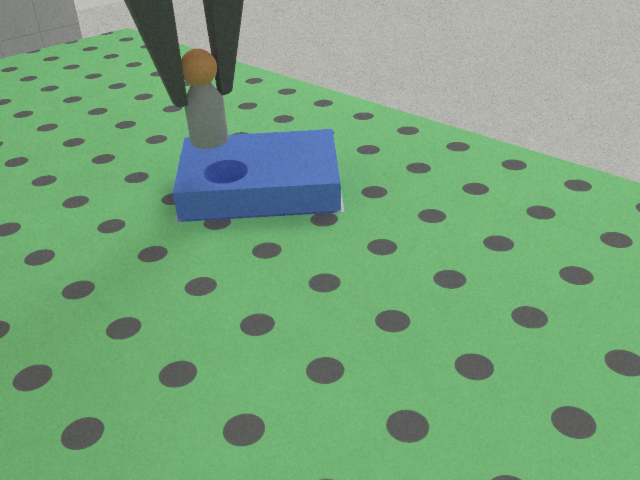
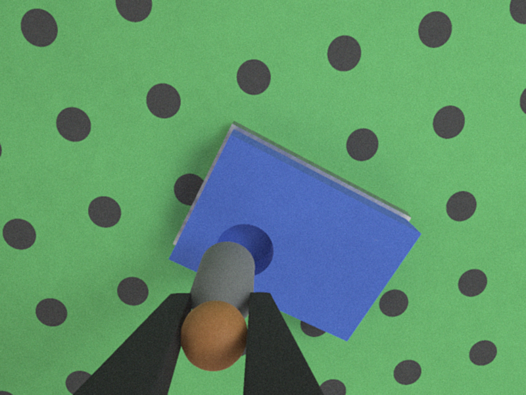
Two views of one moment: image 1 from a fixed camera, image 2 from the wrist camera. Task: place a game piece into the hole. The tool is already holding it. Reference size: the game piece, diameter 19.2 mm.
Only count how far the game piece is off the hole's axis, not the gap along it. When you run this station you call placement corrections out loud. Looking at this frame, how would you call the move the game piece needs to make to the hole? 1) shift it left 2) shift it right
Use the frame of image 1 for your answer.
2
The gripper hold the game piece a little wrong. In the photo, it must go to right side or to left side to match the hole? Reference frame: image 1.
Right side
